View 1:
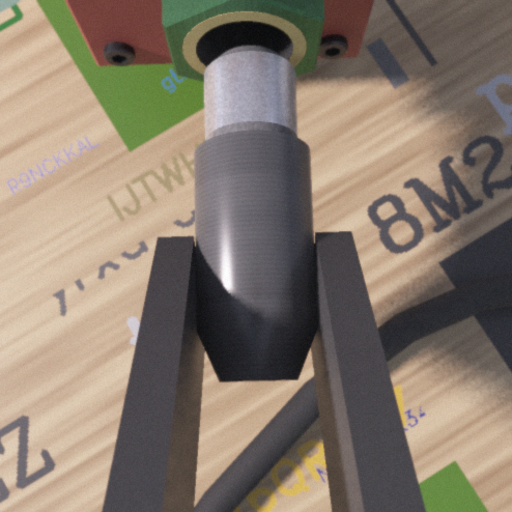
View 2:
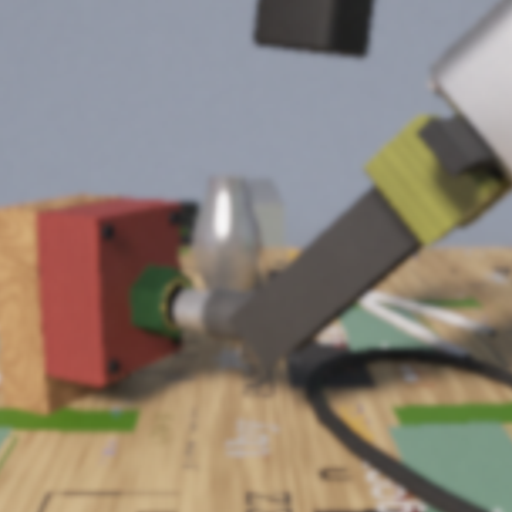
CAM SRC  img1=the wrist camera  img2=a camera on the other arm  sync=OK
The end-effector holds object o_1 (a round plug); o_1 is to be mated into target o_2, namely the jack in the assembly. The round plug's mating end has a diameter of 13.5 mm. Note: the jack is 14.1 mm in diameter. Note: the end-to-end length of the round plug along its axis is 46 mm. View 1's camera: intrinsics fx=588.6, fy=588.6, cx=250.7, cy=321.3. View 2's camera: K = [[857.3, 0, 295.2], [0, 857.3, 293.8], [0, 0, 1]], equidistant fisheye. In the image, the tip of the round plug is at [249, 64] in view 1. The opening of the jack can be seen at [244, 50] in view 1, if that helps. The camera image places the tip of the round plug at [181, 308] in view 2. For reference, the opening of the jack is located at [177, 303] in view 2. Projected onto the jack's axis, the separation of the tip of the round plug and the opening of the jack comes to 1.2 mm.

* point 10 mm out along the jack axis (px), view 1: [246, 116]
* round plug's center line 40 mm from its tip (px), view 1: [257, 334]
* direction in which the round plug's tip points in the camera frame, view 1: [-0.03, -0.99, 0.11]
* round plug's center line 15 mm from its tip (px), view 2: [218, 313]
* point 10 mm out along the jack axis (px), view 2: [202, 307]
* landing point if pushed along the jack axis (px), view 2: [178, 308]
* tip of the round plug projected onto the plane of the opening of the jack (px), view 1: [249, 56]
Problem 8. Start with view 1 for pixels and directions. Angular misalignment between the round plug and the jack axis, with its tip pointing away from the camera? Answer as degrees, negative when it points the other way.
0.0
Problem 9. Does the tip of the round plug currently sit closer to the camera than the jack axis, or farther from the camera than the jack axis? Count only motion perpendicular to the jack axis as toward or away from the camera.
farther
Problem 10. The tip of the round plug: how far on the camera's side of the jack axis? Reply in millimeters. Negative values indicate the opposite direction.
-1.6
